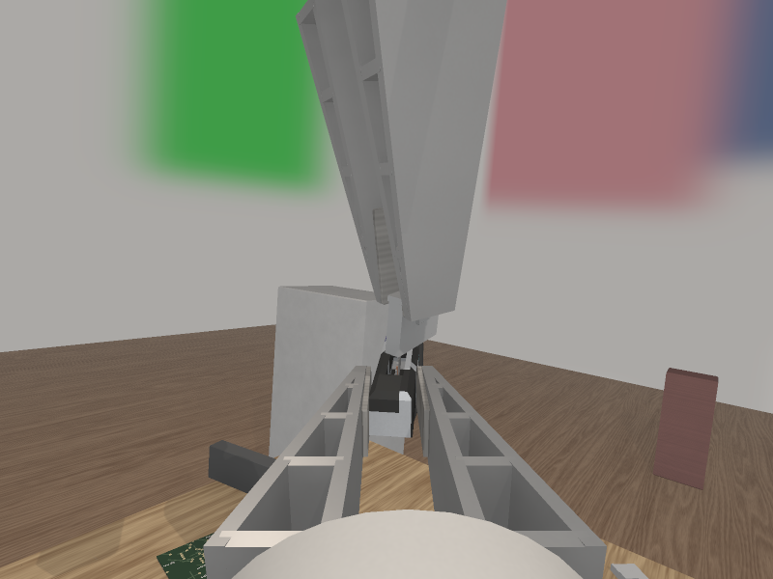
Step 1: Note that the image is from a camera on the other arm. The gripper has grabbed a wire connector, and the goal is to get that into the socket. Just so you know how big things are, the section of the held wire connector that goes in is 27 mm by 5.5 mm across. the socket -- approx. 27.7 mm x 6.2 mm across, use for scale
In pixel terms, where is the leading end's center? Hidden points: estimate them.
(412, 343)
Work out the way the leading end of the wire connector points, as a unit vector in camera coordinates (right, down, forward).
[-0.07, 0.95, 0.30]
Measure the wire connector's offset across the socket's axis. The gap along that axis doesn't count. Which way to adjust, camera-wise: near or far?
Far.
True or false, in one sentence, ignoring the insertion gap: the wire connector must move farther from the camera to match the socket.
True, it must move farther from the camera.
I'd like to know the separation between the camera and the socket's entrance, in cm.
16.6 cm
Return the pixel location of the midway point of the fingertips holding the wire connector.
(413, 305)
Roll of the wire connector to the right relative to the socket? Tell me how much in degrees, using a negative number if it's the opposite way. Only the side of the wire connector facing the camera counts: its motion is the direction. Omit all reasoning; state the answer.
-28
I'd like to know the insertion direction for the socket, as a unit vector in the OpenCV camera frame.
[0.01, 0.96, 0.29]
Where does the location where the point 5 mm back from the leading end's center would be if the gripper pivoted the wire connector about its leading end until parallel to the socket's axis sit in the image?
(412, 330)
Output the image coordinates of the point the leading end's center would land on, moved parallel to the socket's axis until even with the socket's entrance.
(411, 364)
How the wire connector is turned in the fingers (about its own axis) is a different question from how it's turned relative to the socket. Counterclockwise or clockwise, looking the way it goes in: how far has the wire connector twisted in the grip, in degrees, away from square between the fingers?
counterclockwise, 30 degrees
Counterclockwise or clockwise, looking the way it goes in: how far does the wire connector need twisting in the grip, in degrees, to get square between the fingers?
clockwise, 30 degrees
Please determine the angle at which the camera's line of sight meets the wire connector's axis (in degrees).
66 deg
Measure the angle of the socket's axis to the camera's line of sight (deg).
64 deg
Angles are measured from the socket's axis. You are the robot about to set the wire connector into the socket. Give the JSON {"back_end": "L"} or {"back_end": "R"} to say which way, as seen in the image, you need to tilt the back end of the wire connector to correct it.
{"back_end": "L"}
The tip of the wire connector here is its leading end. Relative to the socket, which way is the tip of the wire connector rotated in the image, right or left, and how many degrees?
Left, 5 degrees
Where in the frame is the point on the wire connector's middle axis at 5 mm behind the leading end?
(413, 330)
